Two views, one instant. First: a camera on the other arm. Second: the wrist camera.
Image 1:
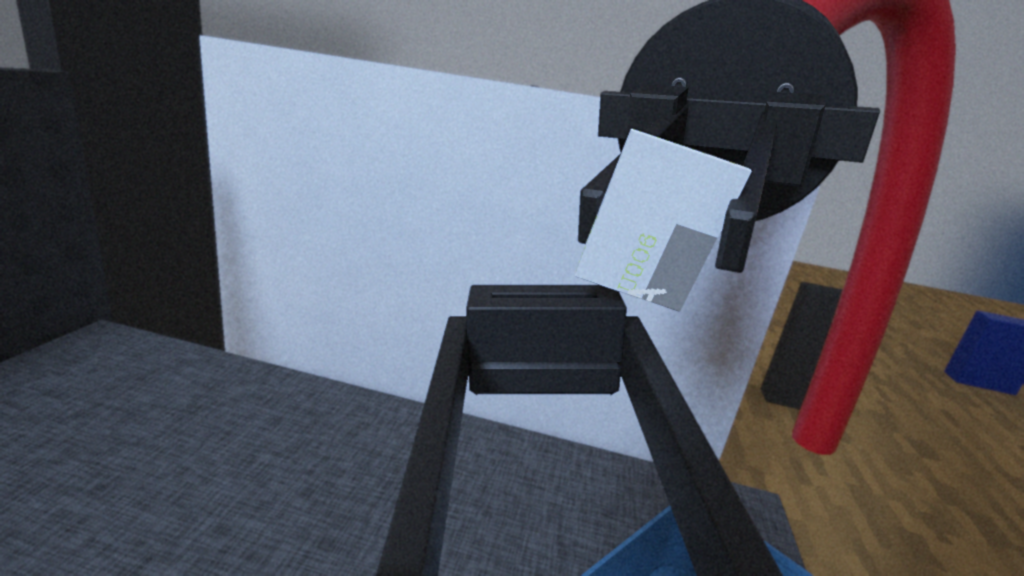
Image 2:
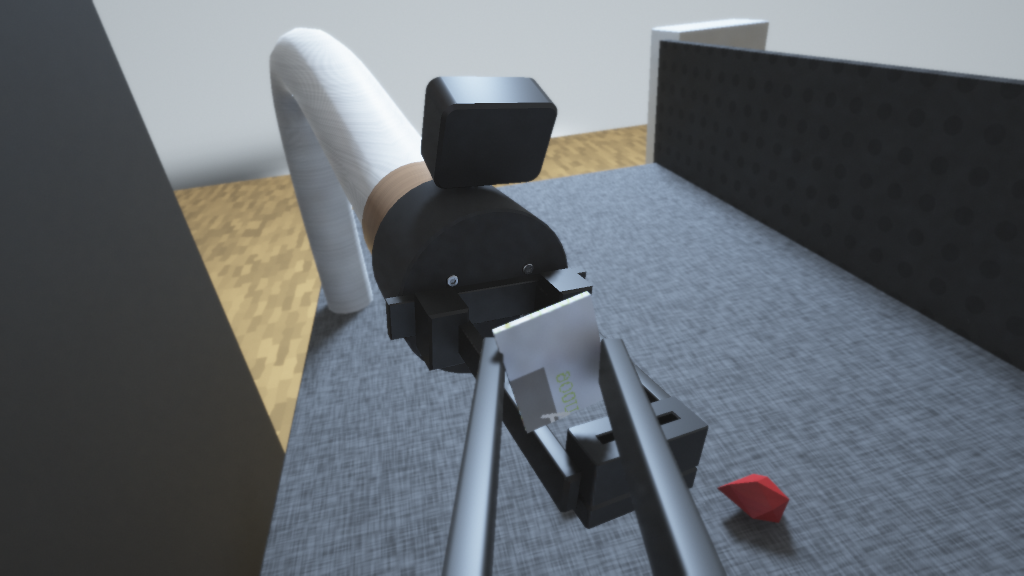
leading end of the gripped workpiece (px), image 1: [626, 292]
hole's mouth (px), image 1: [545, 295]
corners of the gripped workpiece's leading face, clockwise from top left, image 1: [574, 273], [678, 308], [679, 312], [574, 276]
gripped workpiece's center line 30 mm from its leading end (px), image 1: [686, 159]
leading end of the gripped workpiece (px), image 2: [568, 412]
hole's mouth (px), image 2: [639, 426]
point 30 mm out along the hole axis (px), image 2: [658, 328]
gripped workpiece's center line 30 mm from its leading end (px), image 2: [543, 318]
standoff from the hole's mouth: 4.1 mm
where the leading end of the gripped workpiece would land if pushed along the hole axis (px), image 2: [567, 424]
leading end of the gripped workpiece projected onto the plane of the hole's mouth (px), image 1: [625, 309]
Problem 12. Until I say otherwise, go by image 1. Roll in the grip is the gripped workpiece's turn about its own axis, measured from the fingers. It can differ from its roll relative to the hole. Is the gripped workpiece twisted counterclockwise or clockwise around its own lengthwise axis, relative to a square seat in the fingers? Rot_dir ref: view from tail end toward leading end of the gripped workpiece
counterclockwise
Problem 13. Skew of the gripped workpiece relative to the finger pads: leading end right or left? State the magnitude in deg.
left, 14 deg
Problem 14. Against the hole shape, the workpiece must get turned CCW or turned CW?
CCW
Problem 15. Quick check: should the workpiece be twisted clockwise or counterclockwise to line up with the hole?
counterclockwise
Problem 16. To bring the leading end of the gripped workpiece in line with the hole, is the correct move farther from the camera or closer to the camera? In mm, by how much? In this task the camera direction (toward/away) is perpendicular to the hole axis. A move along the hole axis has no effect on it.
farther, 5.3 mm
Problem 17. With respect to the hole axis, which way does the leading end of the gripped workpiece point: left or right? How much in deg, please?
left, 17 deg
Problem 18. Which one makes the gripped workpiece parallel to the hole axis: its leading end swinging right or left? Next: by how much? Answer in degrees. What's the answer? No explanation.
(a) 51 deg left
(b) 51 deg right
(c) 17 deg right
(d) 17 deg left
c
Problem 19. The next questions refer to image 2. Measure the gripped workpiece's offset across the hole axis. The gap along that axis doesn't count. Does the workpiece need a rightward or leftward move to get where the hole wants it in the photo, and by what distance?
Rightward, 18.3 mm
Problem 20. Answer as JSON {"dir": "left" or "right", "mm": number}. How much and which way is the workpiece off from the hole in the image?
{"dir": "left", "mm": 18.3}
